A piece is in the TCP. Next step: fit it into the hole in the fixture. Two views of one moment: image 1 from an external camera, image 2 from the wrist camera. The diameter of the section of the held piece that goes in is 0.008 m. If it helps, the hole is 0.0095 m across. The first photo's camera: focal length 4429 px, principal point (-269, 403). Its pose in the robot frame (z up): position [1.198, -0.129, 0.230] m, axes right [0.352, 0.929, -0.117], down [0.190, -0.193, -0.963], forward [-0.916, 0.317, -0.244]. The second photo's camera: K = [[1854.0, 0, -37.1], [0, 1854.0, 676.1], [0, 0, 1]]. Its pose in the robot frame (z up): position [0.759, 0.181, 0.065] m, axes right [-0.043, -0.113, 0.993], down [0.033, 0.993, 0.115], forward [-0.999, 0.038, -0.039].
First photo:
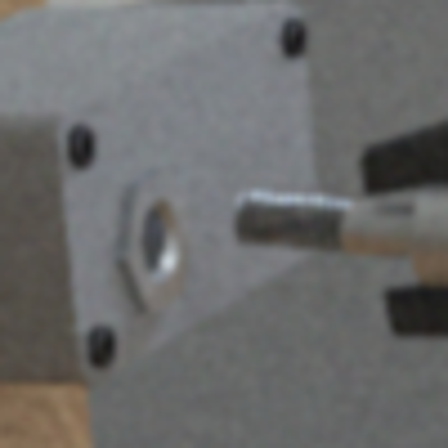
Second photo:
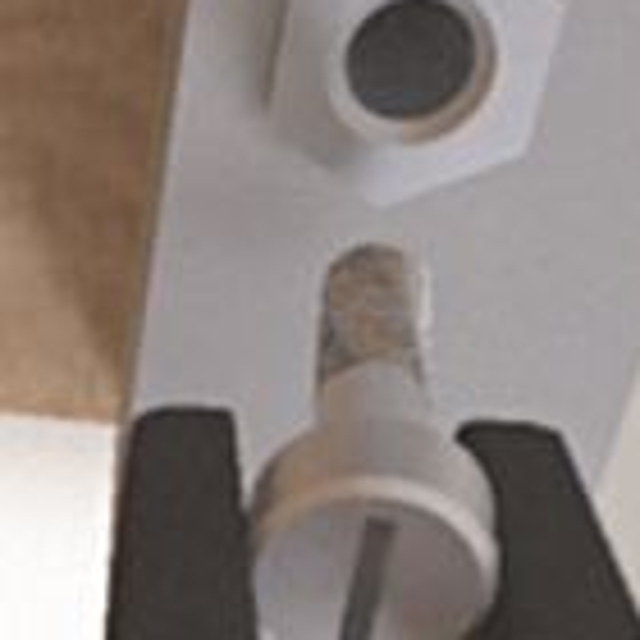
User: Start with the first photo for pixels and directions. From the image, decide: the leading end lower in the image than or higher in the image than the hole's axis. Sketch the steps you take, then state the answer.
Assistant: Leading end at (242, 218), hole at (160, 240)
Gap along the axis ≈ 6.8 mm
Pushed straight in, it lands at (200, 218)
Its miss has a component of 22.3 px up in the image
Scale that way ≈ 6.77 px/mm
Offset = 22.3 / 6.77 = 3.3 mm
=> higher
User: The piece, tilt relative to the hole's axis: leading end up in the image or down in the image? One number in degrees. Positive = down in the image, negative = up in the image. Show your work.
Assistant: Leading end at (242, 218)
30 mm back along its center line: (434, 233)
If it were straight, that would be at (432, 219)
The difference has a component of 13.7 px down in the image
At about 6.91 px/mm, that's 13.7 / 6.91 = 2.0 mm
Its back end leans asin(2.0 / 30) = 4° that way, so its leading end points up in the image
=> -4
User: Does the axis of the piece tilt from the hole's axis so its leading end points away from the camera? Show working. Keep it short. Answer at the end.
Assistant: Leading end at (242, 218)
30 mm back along its center line: (434, 233)
If it were straight, that would be at (432, 219)
The difference has a component of 2.8 px away from the camera
At about 2.62 px/mm, that's 2.8 / 2.62 = 1.1 mm
Its back end leans asin(1.1 / 30) = 2° that way, so its leading end points toward the camera
=> no
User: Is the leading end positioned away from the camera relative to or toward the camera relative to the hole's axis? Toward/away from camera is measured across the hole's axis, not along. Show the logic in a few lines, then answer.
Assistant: The first photo: leading end at (242, 218), hole at (160, 240)
The second photo: leading end at (374, 287), hole at (411, 67)
Let g be the gap along the axis, d the offset away from the first photo's camera, and s the offset downward in the first photo
s ≈ -3.3 mm
In the first photo it looks 12.1 mm out along the axis: 0.9 g + 0.43 d = 12.1
In the second photo it looks -5.5 mm across the axis (right is positive): -0.59 d - 0.81 s = -5.5
Solving: g = 6.8 mm, d = 13.9 mm
=> away
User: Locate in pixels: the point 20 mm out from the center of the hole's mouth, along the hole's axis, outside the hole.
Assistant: (286, 241)
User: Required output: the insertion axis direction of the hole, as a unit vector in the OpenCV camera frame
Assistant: [-0.86, -0.03, 0.51]
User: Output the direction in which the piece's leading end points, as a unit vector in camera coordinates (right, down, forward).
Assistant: [-0.87, -0.09, 0.48]
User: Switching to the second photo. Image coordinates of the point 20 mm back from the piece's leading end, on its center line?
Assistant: (370, 436)
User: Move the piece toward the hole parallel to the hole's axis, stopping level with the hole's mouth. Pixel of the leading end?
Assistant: (369, 244)
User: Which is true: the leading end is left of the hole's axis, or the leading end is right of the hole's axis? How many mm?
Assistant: 5.0 mm left
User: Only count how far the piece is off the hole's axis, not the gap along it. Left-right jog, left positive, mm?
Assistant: -5.0 mm
